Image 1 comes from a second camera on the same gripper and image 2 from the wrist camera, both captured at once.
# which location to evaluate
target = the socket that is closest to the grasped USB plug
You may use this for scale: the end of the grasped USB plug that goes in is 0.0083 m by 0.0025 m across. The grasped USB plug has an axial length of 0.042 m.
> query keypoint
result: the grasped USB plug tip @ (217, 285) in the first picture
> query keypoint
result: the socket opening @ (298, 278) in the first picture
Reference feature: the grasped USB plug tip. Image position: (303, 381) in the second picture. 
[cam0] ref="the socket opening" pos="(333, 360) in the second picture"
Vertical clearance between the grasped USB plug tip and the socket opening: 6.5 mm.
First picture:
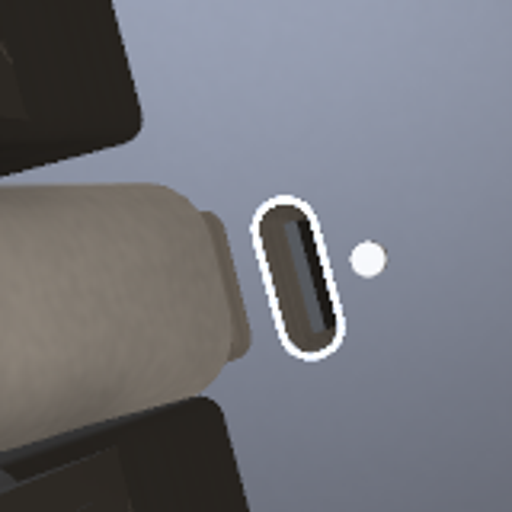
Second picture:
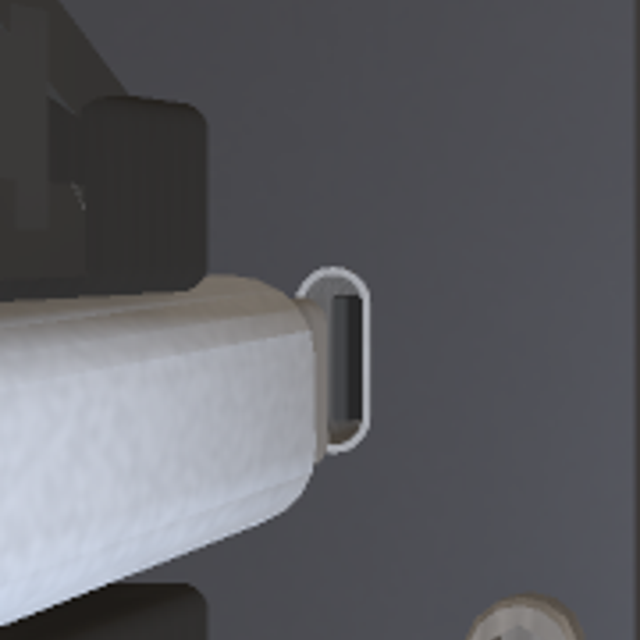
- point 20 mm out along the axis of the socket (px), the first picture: (105, 321)
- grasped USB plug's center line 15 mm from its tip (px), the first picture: (51, 308)
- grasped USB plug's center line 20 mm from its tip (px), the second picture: (57, 442)
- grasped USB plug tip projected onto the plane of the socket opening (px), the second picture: (360, 372)
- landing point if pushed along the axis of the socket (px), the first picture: (272, 274)
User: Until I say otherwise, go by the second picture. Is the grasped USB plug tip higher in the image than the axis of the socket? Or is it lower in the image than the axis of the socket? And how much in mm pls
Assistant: lower, 0.8 mm
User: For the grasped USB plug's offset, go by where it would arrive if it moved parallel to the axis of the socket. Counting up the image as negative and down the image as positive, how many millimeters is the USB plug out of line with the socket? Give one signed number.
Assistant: +0.8 mm
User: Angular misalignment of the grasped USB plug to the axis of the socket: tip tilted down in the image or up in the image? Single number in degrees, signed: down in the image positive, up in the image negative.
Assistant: -2
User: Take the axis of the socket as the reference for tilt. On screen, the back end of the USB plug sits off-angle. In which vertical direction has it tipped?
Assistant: Down
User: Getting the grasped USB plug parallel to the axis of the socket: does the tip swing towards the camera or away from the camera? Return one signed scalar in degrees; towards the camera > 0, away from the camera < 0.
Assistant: -1
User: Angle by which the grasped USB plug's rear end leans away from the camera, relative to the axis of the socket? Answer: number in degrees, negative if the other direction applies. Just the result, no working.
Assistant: 1
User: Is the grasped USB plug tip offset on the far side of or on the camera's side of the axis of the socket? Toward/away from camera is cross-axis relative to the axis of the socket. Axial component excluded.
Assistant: camera's side
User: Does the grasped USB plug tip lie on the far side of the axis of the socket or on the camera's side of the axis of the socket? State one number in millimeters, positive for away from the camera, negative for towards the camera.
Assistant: -1.3
